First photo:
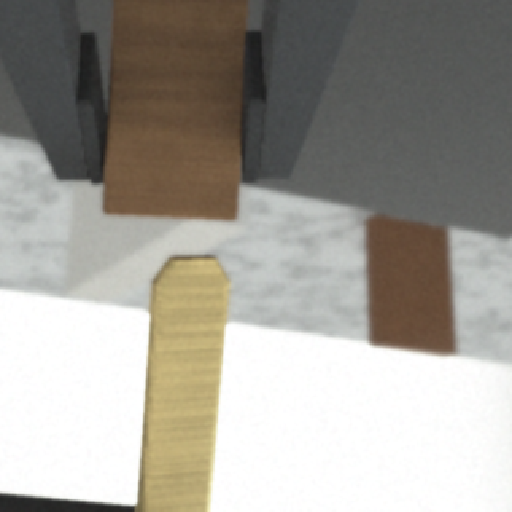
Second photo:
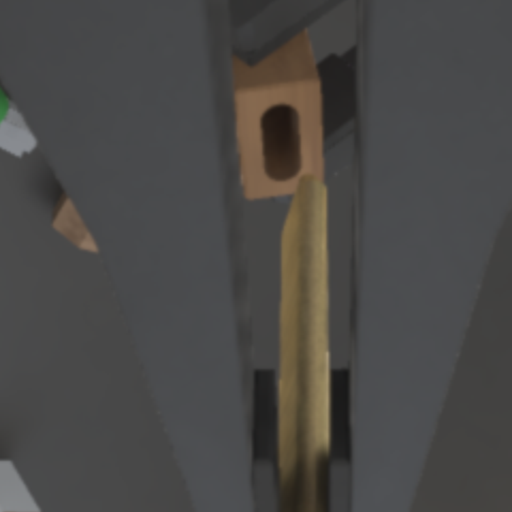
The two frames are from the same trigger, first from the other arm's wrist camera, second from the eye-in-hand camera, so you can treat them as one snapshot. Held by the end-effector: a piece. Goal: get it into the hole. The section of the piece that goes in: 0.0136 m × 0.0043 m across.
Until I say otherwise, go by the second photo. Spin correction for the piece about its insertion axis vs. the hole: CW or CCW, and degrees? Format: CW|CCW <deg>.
CCW 16
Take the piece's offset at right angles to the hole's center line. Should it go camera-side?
Yes.
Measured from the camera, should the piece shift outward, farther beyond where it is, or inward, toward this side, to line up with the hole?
Inward
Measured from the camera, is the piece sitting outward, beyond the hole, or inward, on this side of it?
Outward
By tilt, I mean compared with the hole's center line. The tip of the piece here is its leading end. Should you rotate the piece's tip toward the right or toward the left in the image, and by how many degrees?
Toward the left, 9°
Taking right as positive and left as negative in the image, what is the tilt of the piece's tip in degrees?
9°
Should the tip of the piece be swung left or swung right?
It should be swung left.
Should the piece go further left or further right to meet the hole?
left
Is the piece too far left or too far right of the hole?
right
